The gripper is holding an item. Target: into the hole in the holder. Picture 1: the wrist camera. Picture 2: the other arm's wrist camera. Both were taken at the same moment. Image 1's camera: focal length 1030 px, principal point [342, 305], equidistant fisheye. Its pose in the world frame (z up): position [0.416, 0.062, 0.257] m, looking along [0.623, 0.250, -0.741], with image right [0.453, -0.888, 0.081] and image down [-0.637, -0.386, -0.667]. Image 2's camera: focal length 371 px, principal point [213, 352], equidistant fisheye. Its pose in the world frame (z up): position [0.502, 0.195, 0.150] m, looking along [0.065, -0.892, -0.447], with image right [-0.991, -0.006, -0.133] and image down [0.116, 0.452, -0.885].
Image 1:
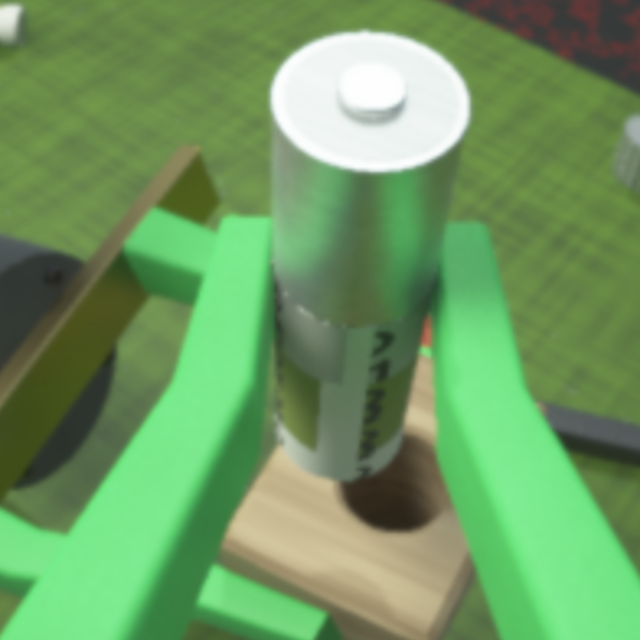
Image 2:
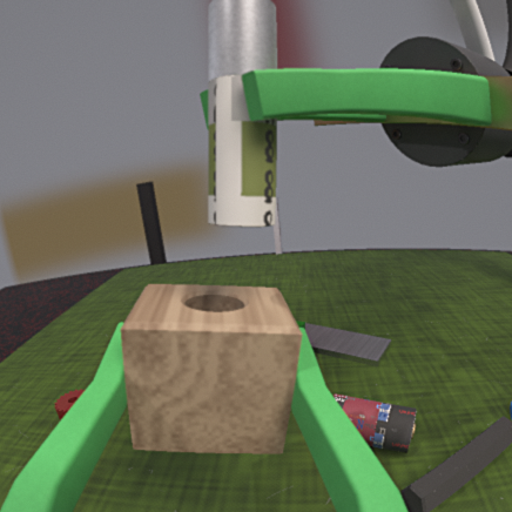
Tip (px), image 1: [339, 424]
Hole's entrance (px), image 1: [396, 478]
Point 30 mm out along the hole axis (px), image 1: [407, 392]
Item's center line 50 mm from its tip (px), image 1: [361, 199]
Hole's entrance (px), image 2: [214, 300]
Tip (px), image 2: [241, 224]
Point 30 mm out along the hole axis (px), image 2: [217, 203]
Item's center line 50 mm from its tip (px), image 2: [242, 51]
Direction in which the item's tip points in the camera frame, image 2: [0.00, 0.91, 0.42]
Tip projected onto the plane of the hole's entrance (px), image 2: [237, 308]
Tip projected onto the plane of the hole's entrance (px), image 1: [339, 492]

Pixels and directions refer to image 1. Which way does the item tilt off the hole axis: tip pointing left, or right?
Left

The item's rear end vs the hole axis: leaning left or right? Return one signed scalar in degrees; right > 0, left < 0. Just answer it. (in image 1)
2

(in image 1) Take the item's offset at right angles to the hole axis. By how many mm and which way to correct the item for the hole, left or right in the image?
9.3 mm right

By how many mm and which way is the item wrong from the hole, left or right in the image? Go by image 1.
9.3 mm left

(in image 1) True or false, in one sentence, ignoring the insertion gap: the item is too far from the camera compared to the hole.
False, it is not too far from the camera.

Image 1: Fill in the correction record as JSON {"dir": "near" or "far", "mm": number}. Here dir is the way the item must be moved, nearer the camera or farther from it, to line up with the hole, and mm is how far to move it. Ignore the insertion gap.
{"dir": "far", "mm": 3.3}

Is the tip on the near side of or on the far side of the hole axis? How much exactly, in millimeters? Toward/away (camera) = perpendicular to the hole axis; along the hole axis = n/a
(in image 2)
Near side, 7.0 mm

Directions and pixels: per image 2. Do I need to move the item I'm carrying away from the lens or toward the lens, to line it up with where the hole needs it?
I need to move it away from the lens.
